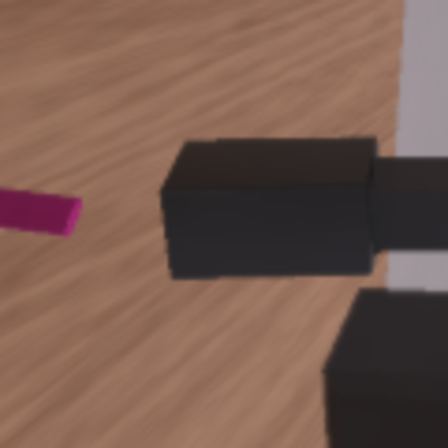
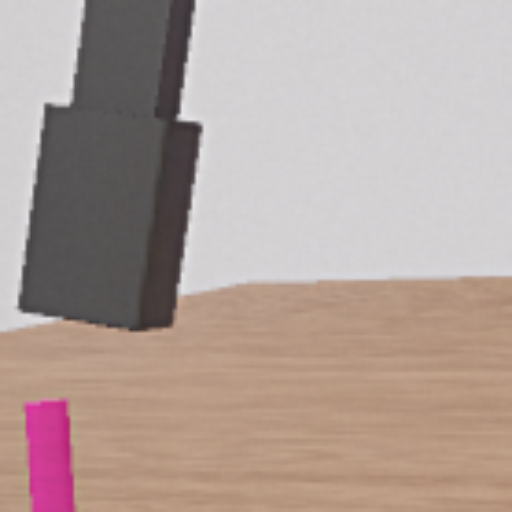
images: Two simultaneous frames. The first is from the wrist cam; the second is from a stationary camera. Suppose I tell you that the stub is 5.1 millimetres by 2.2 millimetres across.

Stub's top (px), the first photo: (74, 217)
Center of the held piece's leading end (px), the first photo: (177, 208)
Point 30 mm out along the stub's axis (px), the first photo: (332, 249)
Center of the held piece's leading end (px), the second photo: (95, 319)
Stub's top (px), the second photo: (46, 400)
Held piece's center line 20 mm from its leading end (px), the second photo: (120, 140)
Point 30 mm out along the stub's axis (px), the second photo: (28, 135)
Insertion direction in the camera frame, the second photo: [0.08, 0.98, 0.18]
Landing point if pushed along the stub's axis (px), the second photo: (100, 400)
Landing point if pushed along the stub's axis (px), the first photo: (102, 198)

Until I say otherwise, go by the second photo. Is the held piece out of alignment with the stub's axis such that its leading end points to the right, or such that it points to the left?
Left

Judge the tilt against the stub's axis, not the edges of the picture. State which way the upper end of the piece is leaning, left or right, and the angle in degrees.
Right, 12 degrees

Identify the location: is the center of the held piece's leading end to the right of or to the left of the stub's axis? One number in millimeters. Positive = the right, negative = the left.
+6

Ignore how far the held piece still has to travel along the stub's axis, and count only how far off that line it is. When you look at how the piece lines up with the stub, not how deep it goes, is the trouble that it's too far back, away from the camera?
No

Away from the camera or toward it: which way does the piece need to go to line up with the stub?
away

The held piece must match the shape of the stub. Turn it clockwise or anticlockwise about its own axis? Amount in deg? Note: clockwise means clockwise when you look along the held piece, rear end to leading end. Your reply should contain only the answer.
Anticlockwise, 33°

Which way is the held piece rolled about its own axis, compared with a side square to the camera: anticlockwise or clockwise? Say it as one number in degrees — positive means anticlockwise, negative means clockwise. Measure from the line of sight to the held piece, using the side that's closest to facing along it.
-21
